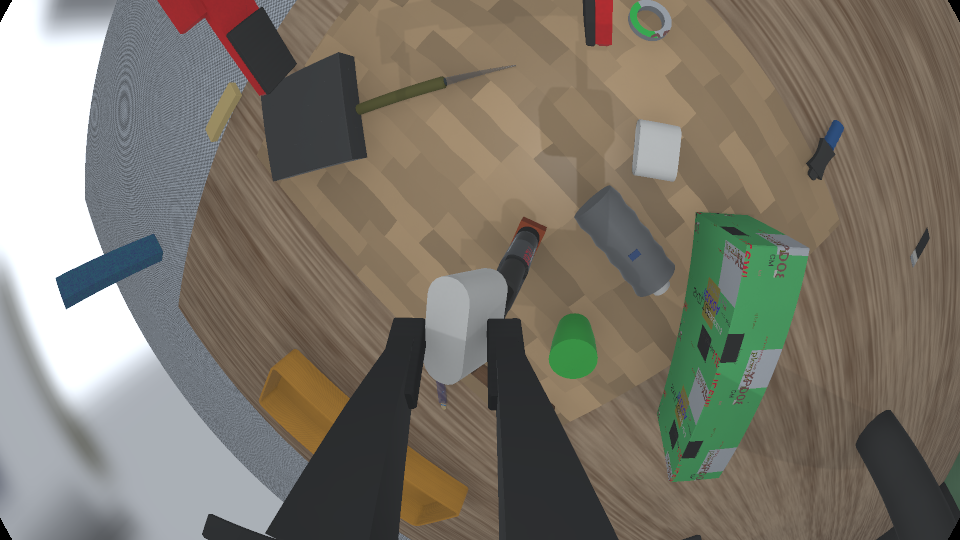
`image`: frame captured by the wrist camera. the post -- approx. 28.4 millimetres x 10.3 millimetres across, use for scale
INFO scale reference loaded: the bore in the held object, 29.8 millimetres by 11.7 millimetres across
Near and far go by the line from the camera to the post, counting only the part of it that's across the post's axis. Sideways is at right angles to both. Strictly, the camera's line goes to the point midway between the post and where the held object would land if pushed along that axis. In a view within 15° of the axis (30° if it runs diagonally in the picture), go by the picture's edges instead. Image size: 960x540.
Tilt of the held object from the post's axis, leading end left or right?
Right
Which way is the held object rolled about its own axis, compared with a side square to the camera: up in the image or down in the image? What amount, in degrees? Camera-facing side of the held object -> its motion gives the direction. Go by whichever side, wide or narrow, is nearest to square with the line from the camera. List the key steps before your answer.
Across its leading end, its midline runs from (480, 357) to (491, 268)
Square to the camera, that would run from (504, 357) to (466, 272)
So it's rolled about 35° down in the image
Answer: Down, 35°
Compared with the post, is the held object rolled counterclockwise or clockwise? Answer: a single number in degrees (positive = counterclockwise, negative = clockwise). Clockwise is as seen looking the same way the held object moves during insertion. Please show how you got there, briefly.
Across its leading end, its midline runs from (480, 357) to (491, 268)
Matched to the post, that would run from (467, 350) to (505, 274)
So it's rolled about 19° counterclockwise
Answer: 19
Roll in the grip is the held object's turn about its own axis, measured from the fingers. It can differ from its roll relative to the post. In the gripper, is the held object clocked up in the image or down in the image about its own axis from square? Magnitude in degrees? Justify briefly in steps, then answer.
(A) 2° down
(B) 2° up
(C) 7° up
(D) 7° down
Across its leading end, its midline runs from (480, 357) to (491, 268)
Square in the fingers, that would run from (485, 359) to (485, 268)
So it's rolled about 7° down in the image
Answer: D
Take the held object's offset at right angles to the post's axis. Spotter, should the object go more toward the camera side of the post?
No
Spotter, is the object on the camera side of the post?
Yes
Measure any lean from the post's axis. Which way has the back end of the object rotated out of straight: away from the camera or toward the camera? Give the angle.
Toward the camera, 7°
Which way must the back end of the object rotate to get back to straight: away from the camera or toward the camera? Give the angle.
Away from the camera, 7°
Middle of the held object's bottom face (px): (485, 315)
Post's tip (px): (494, 310)
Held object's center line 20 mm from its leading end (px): (452, 329)
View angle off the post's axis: 31°
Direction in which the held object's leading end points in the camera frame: [0.49, -0.10, 0.87]
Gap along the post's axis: 17.1 mm
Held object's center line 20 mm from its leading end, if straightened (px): (468, 347)
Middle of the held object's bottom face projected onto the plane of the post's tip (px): (496, 293)
